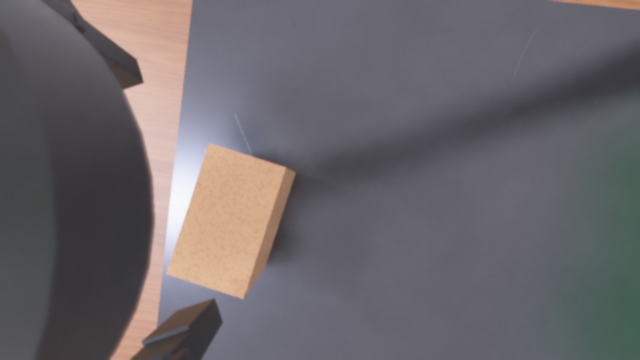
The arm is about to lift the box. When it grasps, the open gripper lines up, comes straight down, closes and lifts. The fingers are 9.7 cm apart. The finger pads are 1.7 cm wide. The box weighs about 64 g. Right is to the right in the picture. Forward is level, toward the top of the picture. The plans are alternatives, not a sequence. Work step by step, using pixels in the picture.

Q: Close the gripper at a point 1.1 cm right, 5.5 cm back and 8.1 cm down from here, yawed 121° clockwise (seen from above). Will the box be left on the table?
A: Open fingertips: (154, 262) and (304, 296)
Their height above the table: 3.9 cm
Way in: clear.
The fingers overlap it by 4.3 cm from their tips.
Width at the pads: 4.2 cm
Once gripped, the pads press on it head-on.
Weight: about 64 g
Center of mass: (241, 214), 3.6 cm horizontally from the middle of where it's gripped
The pads can hold that.
Answer: No

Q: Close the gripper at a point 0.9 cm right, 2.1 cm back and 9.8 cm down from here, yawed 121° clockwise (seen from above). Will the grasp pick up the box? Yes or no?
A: Open fingertips: (162, 207) and (301, 240)
Their height above the table: 2.2 cm
Way in: clear.
The fingers overlap it by 6.0 cm from their tips.
Width at the pads: 4.3 cm
Once gripped, the pads press on it about 5° from head-on.
Weight: about 64 g
Center of mass: (241, 214), 1.0 cm horizontally from the middle of where it's gripped
The pads can hold that.
Answer: Yes

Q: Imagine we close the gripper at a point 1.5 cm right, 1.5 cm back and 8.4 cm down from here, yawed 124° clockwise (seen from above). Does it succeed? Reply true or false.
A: Open fingertips: (164, 194) and (309, 236)
Their height above the table: 3.7 cm
Way in: clear.
The fingers overlap it by 4.6 cm from their tips.
Width at the pads: 4.3 cm
Once gripped, the pads press on it head-on.
Weight: about 64 g
Center of mass: (241, 214), 0.2 cm horizontally from the middle of where it's gripped
The pads can hold that.
Answer: true
